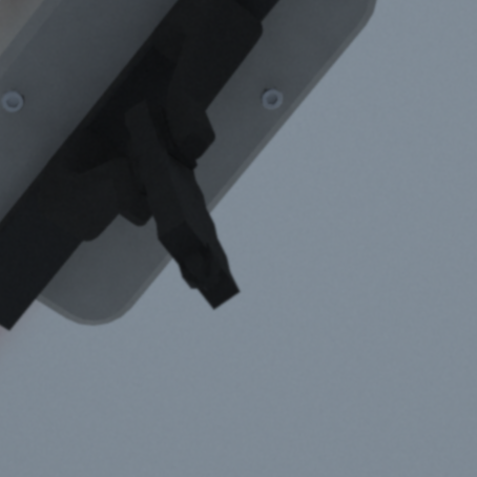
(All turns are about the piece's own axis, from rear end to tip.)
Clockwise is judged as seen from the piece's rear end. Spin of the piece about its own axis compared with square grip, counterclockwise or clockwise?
Counterclockwise

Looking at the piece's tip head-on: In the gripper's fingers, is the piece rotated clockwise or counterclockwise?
Clockwise

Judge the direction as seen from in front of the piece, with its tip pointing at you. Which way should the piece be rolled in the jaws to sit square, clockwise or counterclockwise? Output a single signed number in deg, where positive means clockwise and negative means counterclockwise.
-17
